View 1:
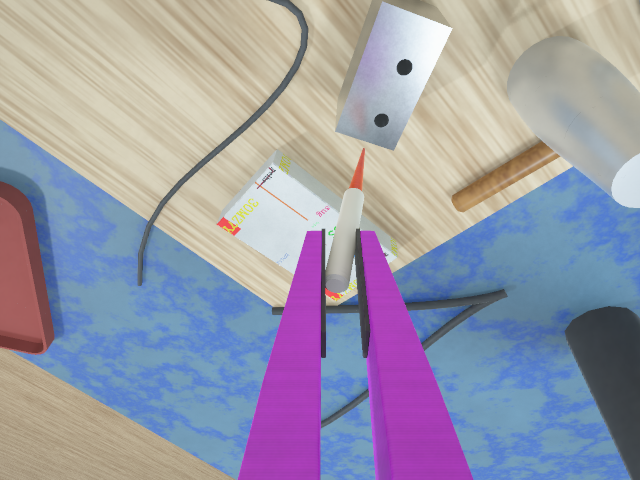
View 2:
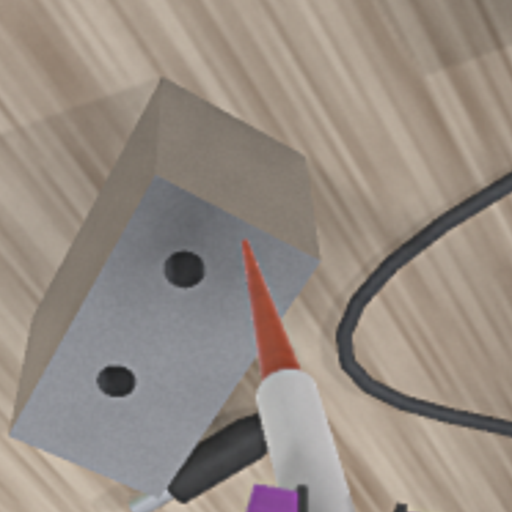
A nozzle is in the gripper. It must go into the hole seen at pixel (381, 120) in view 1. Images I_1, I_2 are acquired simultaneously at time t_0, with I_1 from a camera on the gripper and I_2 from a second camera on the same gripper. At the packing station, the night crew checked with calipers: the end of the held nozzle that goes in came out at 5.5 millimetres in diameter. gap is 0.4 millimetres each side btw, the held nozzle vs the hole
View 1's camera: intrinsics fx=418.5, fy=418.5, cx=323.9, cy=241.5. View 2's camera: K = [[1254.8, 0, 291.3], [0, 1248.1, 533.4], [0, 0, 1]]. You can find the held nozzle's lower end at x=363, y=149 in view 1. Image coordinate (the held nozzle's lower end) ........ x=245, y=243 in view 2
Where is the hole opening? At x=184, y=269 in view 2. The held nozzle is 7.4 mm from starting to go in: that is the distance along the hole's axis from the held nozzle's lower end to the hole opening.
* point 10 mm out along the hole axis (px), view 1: x=382, y=130
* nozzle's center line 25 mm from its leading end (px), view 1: x=357, y=178
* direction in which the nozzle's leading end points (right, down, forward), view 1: [0.17, -0.63, 0.76]
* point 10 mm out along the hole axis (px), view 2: x=183, y=303
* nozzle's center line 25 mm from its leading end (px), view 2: x=271, y=337
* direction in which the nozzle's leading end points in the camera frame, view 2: [-0.16, -0.66, 0.73]
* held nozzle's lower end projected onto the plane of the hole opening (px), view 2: x=243, y=219
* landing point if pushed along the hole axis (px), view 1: x=363, y=141

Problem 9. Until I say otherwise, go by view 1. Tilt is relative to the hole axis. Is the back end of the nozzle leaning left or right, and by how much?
Left, 6°

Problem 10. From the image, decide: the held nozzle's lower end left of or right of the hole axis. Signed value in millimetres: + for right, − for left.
-8.5

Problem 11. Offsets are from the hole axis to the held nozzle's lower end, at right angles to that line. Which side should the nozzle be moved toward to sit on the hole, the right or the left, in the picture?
right

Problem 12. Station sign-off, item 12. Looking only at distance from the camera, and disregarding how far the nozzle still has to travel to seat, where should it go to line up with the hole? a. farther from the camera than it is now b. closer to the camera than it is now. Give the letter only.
b

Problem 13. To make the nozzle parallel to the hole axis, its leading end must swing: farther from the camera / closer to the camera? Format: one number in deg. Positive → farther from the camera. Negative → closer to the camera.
-1

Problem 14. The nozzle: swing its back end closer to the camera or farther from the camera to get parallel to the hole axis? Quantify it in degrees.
1° farther

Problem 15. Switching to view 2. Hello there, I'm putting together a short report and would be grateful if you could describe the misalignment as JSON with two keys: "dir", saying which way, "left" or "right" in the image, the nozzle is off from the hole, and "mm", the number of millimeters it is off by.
{"dir": "right", "mm": 9.0}

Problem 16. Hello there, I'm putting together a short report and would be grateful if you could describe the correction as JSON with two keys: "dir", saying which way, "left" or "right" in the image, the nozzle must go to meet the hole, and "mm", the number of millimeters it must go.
{"dir": "left", "mm": 9.0}
